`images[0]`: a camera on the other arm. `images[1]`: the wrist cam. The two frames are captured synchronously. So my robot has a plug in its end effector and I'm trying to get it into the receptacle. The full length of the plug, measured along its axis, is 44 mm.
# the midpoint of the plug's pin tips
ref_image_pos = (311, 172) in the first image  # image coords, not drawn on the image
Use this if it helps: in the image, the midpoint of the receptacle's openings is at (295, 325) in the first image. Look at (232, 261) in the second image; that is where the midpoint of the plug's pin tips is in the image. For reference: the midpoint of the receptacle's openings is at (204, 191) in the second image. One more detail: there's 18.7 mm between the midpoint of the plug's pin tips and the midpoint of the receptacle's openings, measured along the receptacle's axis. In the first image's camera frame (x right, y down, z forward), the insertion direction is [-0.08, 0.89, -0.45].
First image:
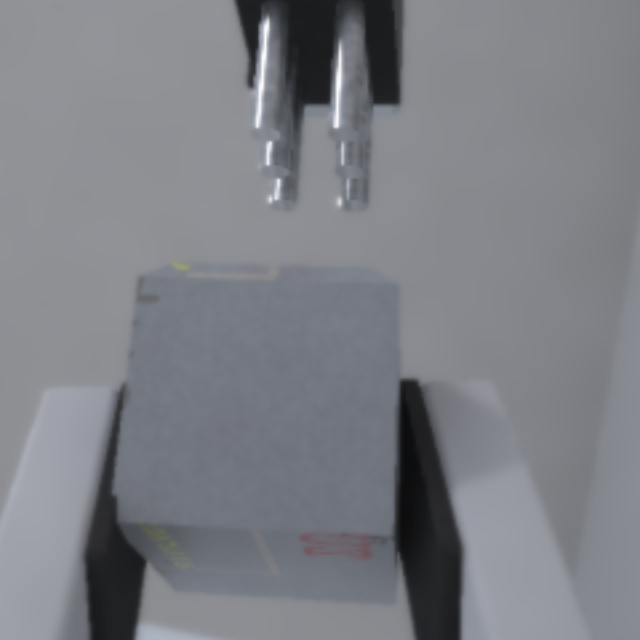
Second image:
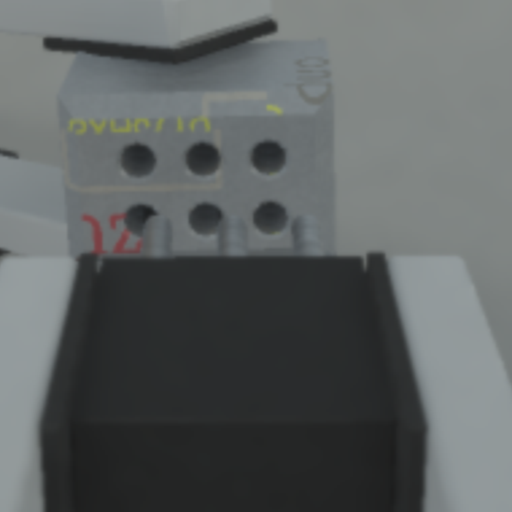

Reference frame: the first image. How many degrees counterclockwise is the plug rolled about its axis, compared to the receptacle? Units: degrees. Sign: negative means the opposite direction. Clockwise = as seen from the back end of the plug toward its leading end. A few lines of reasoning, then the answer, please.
Across its leading end, its midline runs from (264, 171) to (359, 172)
Matched to the receptacle, that would run from (264, 170) to (359, 173)
So it's rolled about 2° clockwise
=> -2
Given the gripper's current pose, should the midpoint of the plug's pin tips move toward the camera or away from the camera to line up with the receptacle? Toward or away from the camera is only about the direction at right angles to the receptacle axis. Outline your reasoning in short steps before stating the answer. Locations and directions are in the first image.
The first image: leading end at (311, 172), receptacle at (295, 325)
The second image: leading end at (232, 261), receptacle at (204, 191)
Let g be the gap along the axis, d the offset away from the first image's camera, and s the offset to the right in the first image
s ≈ 0.8 mm
In the first image it looks 16.3 mm out along the axis: 0.94 g - 0.34 d = 16.3
In the second image it looks 3.9 mm across the axis (right is positive): 0.97 d + 0.25 s = 3.9
Solving: g = 18.7 mm, d = 3.8 mm
=> Toward
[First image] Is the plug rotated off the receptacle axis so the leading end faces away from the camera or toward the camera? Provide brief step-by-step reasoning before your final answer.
Leading end at (311, 172)
20 mm back along its center line: (322, 17)
If it were straight, that would be at (320, 14)
The difference has a component of 2.8 px away from the camera
At about 4.85 px/mm, that's 2.8 / 4.85 = 0.6 mm
Its back end leans asin(0.6 / 20) = 2° that way, so its leading end points toward the camera
=> Toward
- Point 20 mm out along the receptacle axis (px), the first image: (306, 144)
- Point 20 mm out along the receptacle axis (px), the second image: (195, 264)
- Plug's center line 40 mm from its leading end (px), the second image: (233, 485)
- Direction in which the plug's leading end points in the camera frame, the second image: [0.01, -0.28, 0.96]
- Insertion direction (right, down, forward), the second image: [0.04, -0.28, 0.96]
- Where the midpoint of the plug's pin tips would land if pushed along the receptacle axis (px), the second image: (236, 193)
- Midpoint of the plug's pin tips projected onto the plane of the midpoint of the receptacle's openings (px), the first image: (302, 339)
